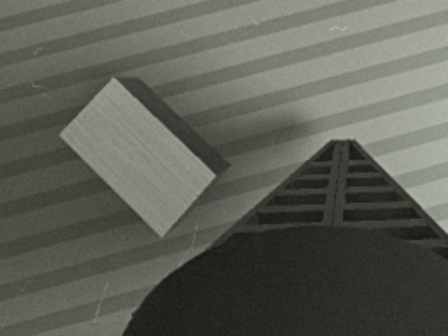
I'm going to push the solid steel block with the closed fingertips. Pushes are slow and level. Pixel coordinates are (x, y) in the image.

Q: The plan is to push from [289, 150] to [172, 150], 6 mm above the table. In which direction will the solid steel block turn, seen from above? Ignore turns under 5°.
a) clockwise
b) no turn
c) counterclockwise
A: a
